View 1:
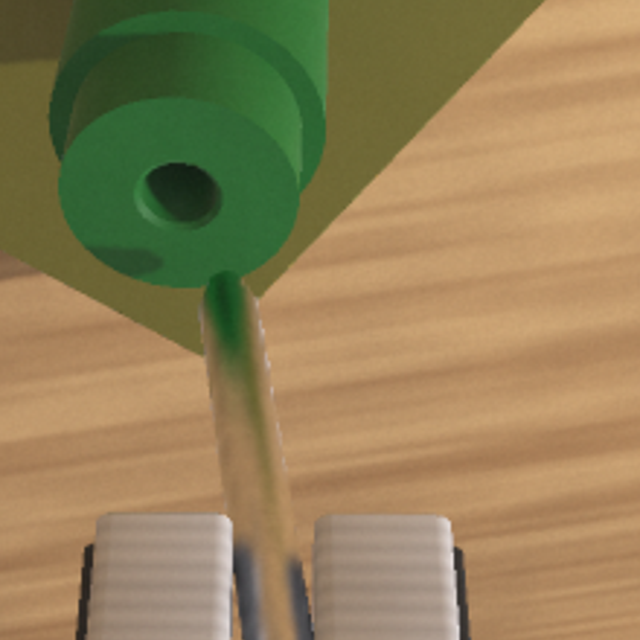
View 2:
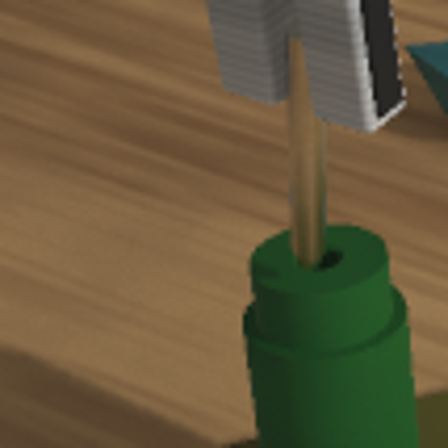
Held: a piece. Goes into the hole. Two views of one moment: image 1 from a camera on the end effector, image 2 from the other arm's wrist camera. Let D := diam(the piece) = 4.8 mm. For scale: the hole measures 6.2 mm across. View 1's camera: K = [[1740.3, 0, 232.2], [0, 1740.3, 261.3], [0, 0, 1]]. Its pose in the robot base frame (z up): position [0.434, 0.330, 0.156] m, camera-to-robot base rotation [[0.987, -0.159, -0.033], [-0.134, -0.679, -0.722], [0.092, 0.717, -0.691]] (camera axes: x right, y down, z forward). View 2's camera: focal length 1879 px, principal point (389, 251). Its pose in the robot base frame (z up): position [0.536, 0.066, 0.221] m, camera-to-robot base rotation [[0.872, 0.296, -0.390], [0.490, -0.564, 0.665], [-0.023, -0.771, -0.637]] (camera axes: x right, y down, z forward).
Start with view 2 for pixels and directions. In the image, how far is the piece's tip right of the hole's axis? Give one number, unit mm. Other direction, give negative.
-1.3

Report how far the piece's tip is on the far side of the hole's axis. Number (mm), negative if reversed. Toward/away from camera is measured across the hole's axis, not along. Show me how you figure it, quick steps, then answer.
View 2: tip at (309, 263), hole at (318, 257)
View 1: tip at (224, 283), hole at (178, 197)
Let g be the gap along the axis, d the offset away from view 2's camera, and s the offset to the right in view 2
s ≈ -1.3 mm
In view 2 it looks -0.7 mm out along the axis: 0.87 g + 0.5 d = -0.7
In view 1 it looks 6.4 mm out along the axis: 0.62 g - 0.51 d - 0.6 s = 6.4
Solving: g = 3.3 mm, d = -7.1 mm
So: -7.1

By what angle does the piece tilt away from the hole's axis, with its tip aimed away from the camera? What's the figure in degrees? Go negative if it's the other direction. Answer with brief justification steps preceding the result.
If it were straight, the piece would be seen about 60° from end-on
It's seen about 51° from end-on
Its back end leans 60 - 51 = 9° towards the camera, so its tip points away from the camera
So: 9
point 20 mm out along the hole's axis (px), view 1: (156, 370)
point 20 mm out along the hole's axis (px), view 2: (303, 127)
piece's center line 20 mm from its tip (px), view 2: (307, 141)
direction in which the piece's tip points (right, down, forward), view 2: [-0.01, 0.78, 0.62]
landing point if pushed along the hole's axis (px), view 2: (312, 284)
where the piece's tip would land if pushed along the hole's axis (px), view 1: (227, 256)

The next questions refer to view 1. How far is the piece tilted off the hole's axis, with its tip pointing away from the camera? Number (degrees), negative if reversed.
-3

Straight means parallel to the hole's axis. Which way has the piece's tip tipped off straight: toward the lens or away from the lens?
Toward the lens, by 3°.
